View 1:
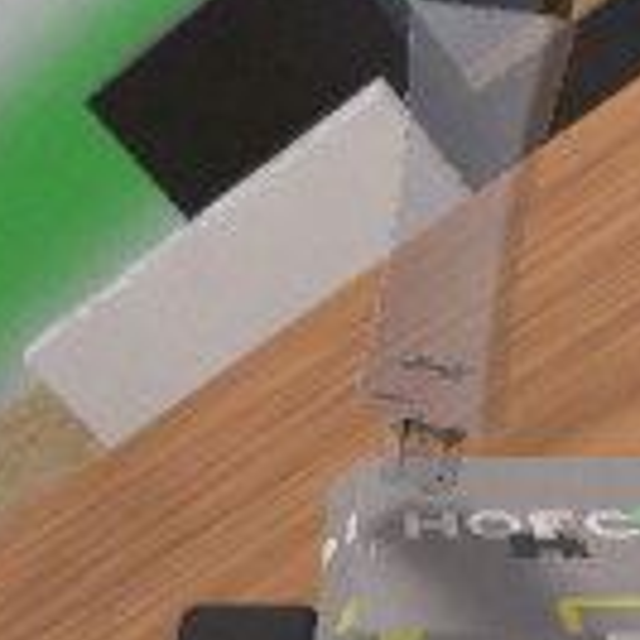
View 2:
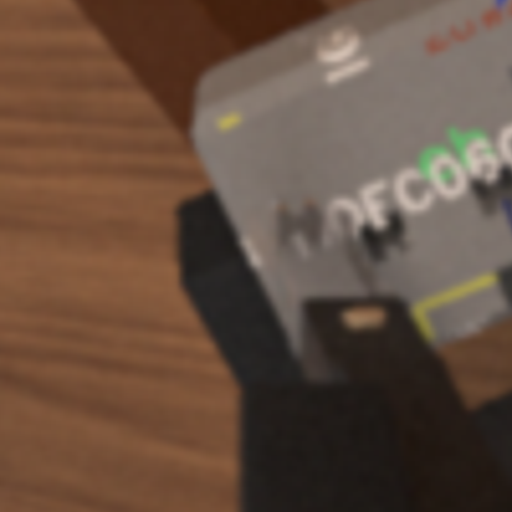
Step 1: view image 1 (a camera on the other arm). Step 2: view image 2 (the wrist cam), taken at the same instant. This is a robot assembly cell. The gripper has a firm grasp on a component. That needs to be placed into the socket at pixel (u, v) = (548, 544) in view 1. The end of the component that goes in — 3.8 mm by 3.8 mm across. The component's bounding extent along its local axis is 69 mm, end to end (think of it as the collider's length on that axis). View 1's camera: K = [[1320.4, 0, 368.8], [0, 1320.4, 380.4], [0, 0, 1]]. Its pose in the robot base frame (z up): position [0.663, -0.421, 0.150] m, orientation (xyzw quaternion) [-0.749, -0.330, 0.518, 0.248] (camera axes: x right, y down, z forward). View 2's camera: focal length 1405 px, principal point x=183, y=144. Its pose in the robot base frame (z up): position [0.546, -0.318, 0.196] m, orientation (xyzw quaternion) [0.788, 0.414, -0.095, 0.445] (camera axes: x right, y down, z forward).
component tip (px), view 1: x=418, y=482
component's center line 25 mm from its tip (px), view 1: x=483, y=81
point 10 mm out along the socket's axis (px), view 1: x=553, y=379
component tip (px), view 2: x=289, y=213
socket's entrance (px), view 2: x=385, y=237
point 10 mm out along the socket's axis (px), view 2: x=396, y=279
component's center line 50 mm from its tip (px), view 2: x=417, y=456
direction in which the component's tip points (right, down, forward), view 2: [-0.09, -0.26, 0.96]
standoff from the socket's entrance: 2 mm
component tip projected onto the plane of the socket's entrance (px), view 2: x=289, y=208
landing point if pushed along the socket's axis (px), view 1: x=418, y=505

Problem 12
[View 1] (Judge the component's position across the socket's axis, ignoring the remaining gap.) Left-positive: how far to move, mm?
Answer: -8 mm

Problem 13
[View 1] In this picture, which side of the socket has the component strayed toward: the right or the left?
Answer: It has strayed toward the left.

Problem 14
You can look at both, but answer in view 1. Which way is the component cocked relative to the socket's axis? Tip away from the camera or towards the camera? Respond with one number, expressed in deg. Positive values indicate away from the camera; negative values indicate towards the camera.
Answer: -1

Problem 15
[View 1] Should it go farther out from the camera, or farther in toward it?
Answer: Farther in toward the camera, 6 mm.

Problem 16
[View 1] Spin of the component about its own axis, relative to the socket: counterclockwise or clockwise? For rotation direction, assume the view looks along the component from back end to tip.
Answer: clockwise

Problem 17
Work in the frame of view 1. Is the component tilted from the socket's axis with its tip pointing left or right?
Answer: left

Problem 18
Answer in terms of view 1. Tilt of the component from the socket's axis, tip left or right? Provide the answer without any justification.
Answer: left

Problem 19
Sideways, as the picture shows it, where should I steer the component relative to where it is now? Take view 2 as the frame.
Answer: Further right

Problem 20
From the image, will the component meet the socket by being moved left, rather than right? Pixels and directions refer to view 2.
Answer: No

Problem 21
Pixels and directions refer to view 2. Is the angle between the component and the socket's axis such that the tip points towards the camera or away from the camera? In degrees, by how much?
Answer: away, 2°
